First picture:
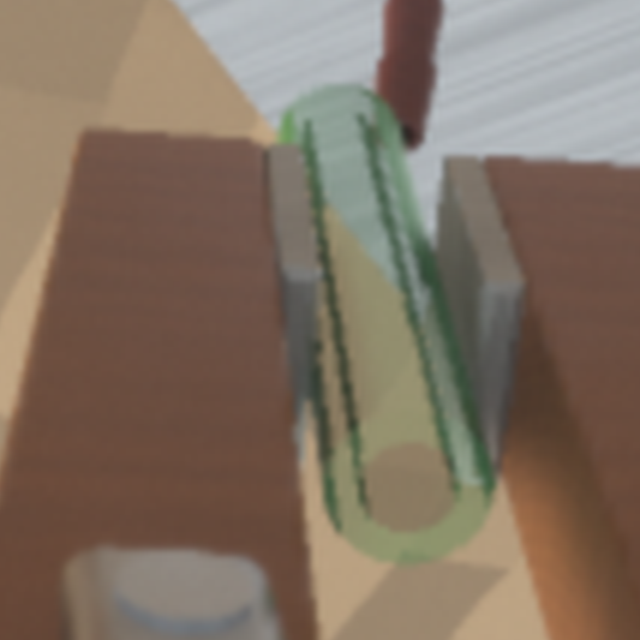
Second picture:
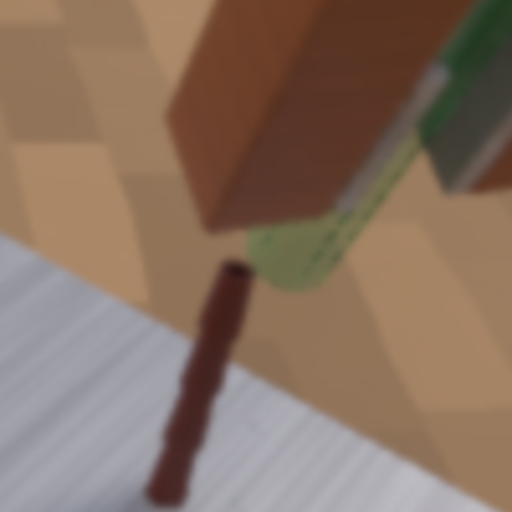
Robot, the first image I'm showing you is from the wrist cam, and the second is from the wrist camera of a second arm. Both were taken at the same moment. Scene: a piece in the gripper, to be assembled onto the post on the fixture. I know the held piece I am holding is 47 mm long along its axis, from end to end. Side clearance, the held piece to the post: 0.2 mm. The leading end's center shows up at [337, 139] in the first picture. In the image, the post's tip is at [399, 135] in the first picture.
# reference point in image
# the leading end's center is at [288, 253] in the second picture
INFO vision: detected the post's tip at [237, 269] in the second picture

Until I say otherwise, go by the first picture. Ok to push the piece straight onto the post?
Not yet. Tilt the piece's tail end 7 degrees left and 24 degrees away from the camera, pivoting on its leading end. Move the piece 0.37 cm right and 0.10 cm away from the camera. Then guide it straight on.
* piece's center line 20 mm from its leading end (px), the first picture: [362, 261]
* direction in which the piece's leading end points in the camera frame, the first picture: [0.00, -0.35, 0.94]
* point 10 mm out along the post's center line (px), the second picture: [269, 172]
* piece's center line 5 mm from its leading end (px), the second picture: [307, 225]
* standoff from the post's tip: 0.22 cm
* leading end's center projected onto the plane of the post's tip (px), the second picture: [281, 274]
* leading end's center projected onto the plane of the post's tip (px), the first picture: [341, 116]
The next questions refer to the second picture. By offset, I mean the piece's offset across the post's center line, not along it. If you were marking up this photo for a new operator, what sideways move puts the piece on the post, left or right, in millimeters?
Left, 3.6 mm
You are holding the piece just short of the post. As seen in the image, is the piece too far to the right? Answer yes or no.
Yes
